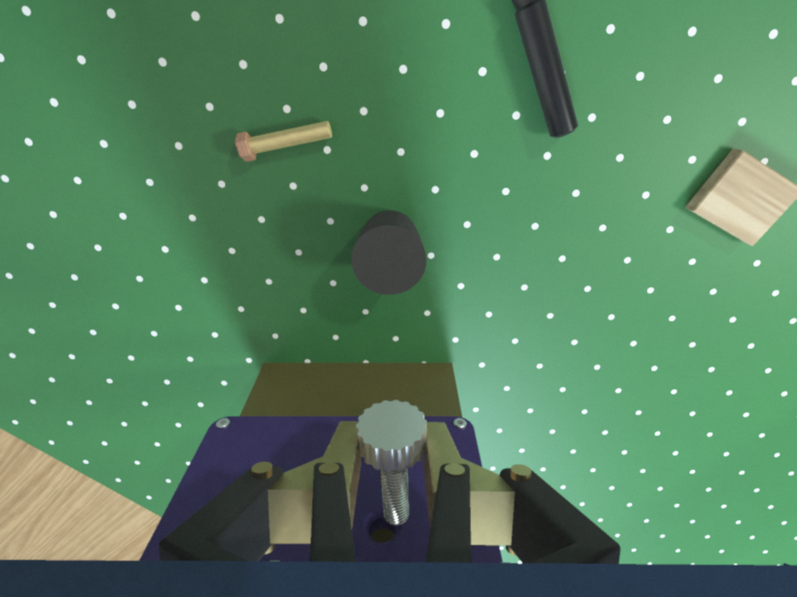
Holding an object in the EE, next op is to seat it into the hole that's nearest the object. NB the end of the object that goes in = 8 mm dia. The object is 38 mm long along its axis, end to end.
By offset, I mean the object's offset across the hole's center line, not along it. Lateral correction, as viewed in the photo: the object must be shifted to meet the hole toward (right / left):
Left
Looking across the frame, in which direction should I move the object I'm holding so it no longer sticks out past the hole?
To the left.
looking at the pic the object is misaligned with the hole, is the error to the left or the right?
to the right
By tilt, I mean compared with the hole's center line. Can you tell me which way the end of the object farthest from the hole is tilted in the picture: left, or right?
Left
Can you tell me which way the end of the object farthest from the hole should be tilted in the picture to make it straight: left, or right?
Right
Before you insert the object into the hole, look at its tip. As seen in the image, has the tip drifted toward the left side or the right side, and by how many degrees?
The right side, 2 degrees
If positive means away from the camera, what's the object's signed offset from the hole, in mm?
+3.8 mm
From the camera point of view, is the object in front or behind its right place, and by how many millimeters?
Behind, 3.8 mm
